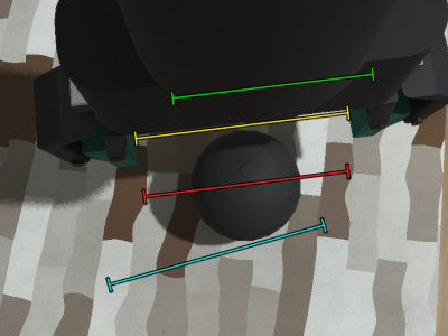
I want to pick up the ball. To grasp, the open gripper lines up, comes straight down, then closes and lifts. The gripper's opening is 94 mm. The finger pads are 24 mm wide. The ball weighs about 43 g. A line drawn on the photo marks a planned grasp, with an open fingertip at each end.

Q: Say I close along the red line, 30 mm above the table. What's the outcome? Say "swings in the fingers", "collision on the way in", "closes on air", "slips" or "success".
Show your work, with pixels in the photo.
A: Open fingertips: [144, 196] and [347, 171]
Way in: clear.
The fingers overlap it by 21 mm from their tips.
Width at the pads: 50 mm
Once gripped, the pads press on it about 10° from head-on.
Weight: about 43 g
Center of mass: [245, 186], 1 mm horizontally from the middle of where it's gripped
The pads can hold that.
Answer: success
